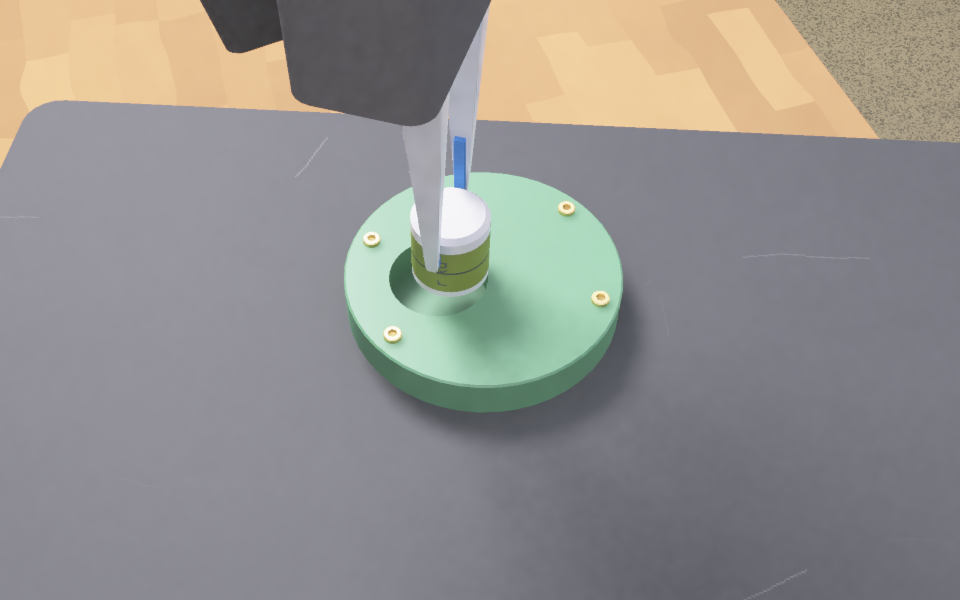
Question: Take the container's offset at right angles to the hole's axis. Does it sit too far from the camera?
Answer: Yes.
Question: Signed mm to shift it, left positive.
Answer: 4.6 mm
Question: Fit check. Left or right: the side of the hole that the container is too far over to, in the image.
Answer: Right
